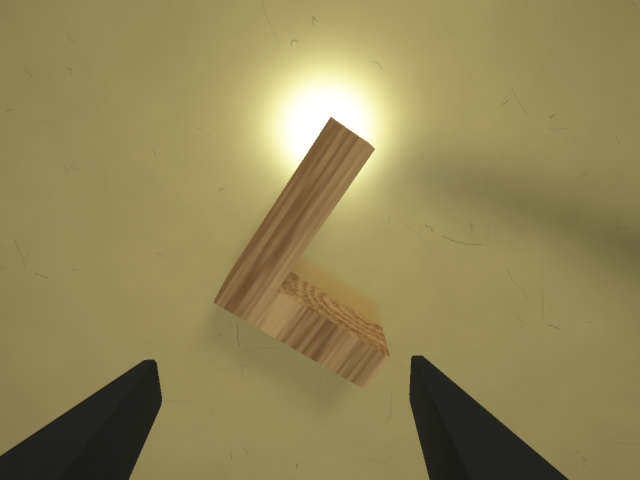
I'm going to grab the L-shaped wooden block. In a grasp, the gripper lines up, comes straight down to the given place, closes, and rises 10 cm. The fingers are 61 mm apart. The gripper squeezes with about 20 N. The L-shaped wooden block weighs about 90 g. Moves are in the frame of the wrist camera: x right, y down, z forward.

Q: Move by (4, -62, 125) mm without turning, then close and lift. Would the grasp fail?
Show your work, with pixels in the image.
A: Open fingertips: (253, 186) and (369, 184)
Their height above the table: 12 mm
Way in: clear.
The fingers overlap it by 21 mm from their tips.
Width at the pads: 40 mm
Once gripped, the pads press on it head-on.
Weight: about 90 g
Center of mass: (304, 264), 43 mm horizontally from the middle of where it's gripped
The pads can hold that.
Answer: No
